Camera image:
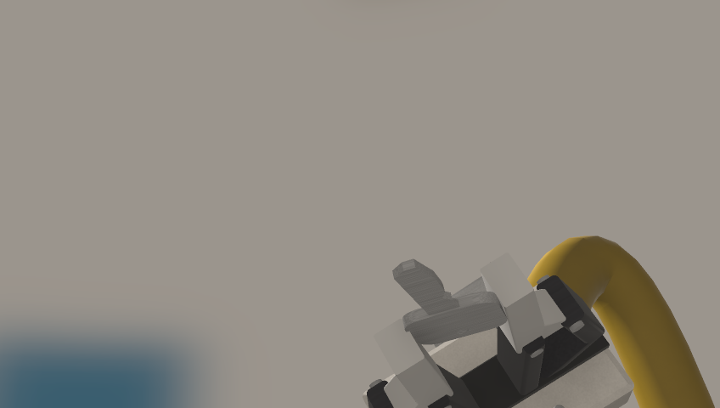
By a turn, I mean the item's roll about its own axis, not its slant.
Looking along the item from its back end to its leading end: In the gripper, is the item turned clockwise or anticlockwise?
anticlockwise
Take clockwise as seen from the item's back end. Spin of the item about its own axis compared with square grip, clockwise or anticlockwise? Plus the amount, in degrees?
anticlockwise, 18°
